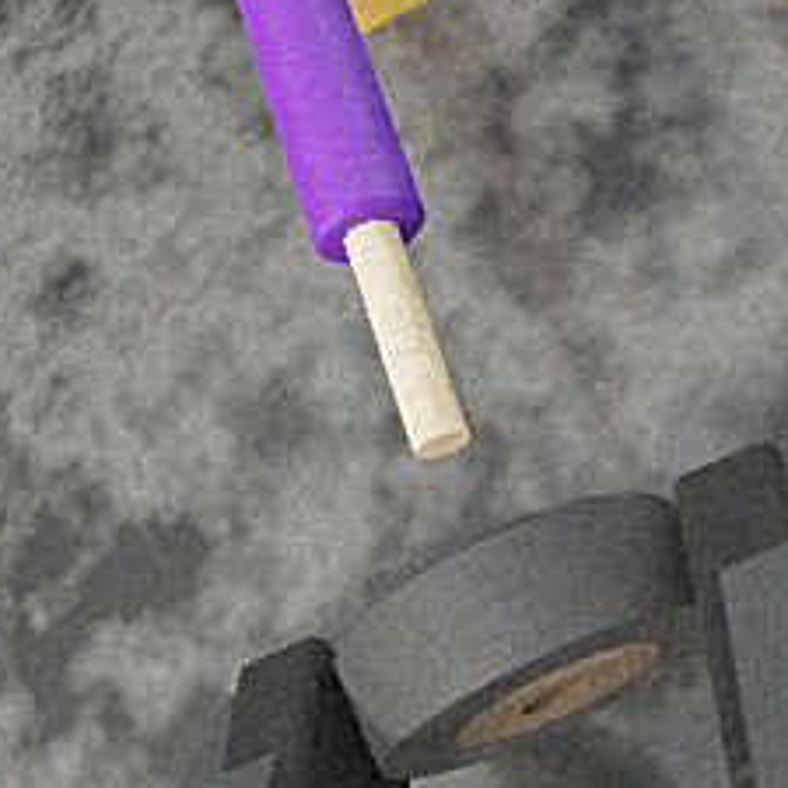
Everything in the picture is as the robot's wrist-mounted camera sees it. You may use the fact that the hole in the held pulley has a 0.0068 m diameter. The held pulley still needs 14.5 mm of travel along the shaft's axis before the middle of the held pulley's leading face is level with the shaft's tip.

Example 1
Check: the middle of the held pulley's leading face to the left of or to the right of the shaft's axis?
Right

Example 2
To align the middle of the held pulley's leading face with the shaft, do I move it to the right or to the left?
Left

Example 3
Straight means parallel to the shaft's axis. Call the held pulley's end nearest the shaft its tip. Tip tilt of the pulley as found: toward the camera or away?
As found, the tip is tilted 2° away from the camera.

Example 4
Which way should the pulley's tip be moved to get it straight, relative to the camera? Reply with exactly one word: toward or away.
toward

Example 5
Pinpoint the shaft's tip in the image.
[442, 445]

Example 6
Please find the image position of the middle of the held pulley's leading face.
[506, 585]

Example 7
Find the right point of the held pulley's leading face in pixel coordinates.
[676, 509]

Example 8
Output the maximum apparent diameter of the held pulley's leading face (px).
378 px

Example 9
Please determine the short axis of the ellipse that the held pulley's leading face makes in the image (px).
108 px

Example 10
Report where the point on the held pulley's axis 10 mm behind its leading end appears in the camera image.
[556, 691]

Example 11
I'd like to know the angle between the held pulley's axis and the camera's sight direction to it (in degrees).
74 degrees

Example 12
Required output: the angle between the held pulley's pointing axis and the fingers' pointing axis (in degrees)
41 degrees

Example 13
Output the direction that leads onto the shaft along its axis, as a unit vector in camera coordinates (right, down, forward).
[-0.32, -0.93, 0.16]

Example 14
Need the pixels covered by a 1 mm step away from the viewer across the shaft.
4.0

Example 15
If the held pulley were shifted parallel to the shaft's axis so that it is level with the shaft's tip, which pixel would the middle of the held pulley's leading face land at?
[454, 433]

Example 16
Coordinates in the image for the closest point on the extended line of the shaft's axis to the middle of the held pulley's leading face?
[493, 595]
